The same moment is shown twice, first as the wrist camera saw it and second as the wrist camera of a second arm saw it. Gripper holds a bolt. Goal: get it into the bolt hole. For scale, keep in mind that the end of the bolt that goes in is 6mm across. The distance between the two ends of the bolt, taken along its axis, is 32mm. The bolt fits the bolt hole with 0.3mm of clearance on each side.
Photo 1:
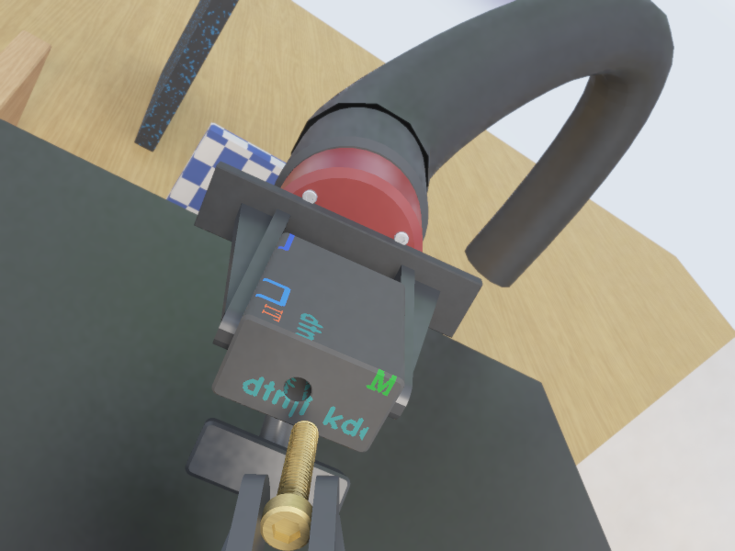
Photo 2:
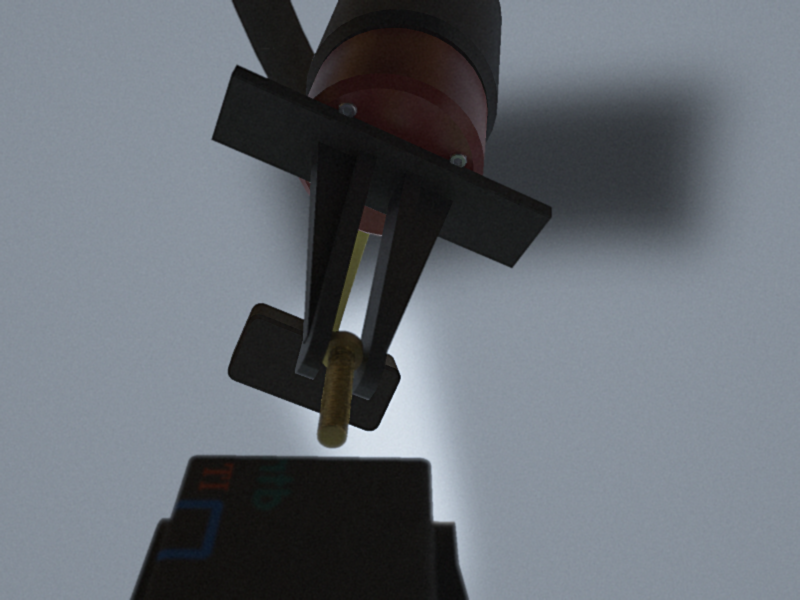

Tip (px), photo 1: [305, 432]
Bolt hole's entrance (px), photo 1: [297, 390]
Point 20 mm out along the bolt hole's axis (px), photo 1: [283, 444]
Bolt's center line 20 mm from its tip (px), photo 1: [294, 489]
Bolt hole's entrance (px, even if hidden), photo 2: [302, 493]
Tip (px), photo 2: [331, 437]
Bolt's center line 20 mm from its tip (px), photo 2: [339, 376]
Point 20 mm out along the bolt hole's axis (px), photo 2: [314, 413]
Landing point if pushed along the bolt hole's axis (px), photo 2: [325, 495]
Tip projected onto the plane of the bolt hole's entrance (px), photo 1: [313, 395]
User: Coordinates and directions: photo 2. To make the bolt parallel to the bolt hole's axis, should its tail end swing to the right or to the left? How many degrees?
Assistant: 0.5° left
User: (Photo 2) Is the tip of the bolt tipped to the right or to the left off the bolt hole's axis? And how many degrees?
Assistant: 0.5° left
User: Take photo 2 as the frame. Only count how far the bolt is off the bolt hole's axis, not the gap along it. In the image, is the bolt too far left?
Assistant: No
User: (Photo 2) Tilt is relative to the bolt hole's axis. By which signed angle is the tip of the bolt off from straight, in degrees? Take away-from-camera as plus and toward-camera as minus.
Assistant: -5.2°
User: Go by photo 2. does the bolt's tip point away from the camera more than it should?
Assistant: no
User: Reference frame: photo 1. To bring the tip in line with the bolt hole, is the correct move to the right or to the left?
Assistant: Left
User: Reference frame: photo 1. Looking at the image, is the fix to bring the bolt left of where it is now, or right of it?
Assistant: The fix is to bring it left.
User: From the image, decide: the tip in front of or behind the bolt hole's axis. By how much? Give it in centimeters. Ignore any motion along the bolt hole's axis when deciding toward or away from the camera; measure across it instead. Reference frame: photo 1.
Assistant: 0.04 cm behind
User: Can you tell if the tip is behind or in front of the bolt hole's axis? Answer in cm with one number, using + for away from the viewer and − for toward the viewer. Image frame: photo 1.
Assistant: +0.04
